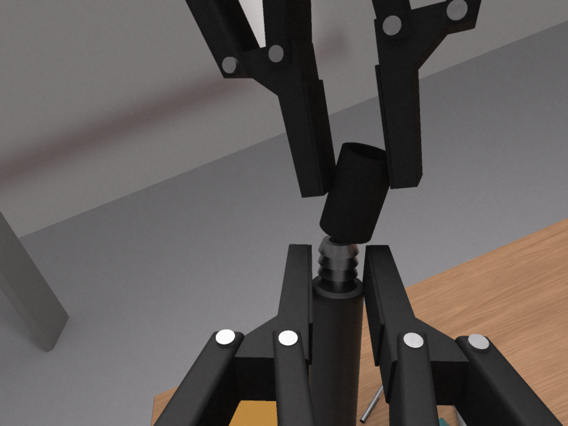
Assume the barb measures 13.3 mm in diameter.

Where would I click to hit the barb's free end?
(338, 239)
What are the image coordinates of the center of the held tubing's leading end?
(345, 230)
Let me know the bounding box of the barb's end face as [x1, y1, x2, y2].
[323, 234, 355, 246]
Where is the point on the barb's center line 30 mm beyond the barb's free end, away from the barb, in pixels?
(342, 147)
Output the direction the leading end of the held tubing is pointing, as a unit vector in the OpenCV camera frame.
[-0.22, 0.88, 0.41]
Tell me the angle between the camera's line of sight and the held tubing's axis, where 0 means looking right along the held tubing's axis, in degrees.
65°
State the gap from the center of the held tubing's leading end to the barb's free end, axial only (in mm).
2.3 mm
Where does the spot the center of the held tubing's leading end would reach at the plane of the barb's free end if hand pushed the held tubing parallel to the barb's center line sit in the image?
(344, 237)
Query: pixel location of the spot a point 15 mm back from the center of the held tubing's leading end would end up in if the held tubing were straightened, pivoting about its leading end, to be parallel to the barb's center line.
(347, 186)
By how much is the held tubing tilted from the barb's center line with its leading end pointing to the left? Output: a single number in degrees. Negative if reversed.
14
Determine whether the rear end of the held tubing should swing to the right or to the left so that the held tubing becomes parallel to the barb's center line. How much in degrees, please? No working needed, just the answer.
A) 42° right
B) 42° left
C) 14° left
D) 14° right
C
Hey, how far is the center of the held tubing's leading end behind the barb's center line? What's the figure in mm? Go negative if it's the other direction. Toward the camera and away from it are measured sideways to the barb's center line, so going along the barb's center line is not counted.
2.8
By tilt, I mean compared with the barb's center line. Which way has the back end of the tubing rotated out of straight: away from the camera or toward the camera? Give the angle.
Toward the camera, 5°
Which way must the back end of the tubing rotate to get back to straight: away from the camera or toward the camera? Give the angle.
Away from the camera, 5°
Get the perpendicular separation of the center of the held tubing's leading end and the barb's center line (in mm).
3.3 mm
